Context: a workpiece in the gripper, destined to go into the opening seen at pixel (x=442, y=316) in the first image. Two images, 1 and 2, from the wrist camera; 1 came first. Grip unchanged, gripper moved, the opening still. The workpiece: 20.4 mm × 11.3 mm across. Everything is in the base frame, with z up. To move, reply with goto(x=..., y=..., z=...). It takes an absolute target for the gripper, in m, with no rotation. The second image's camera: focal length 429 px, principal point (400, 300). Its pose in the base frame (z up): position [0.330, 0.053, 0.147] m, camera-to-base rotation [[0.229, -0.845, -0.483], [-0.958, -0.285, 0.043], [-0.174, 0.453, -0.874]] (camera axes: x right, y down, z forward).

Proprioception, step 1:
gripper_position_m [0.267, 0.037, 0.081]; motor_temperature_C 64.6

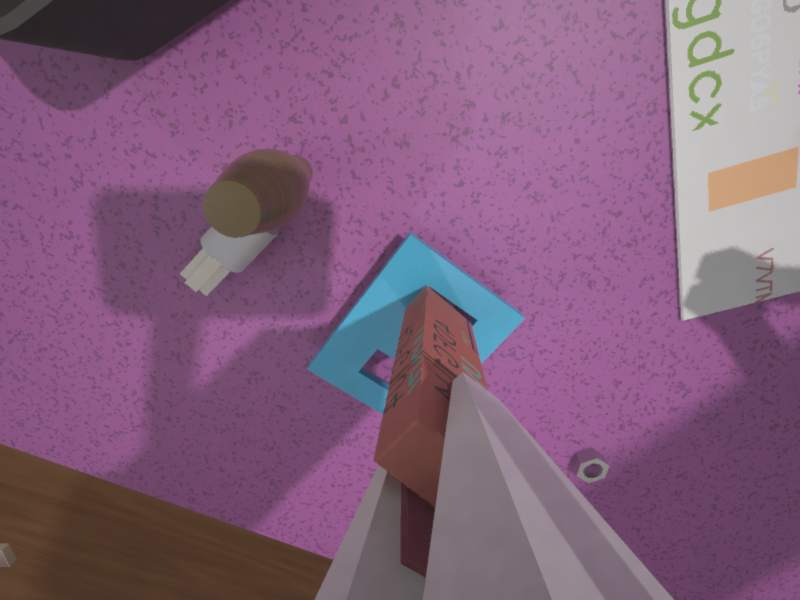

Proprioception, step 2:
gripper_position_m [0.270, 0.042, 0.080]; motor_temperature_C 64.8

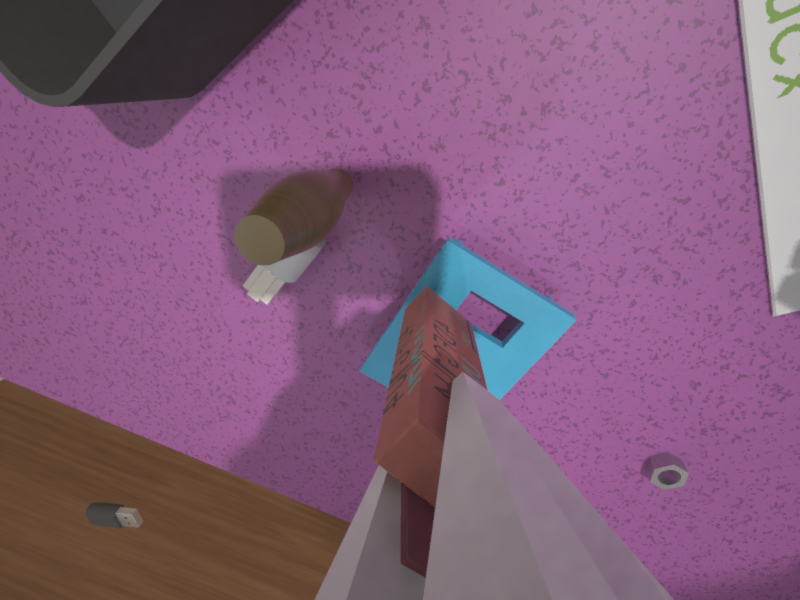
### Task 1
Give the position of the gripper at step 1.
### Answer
[0.267, 0.037, 0.081]
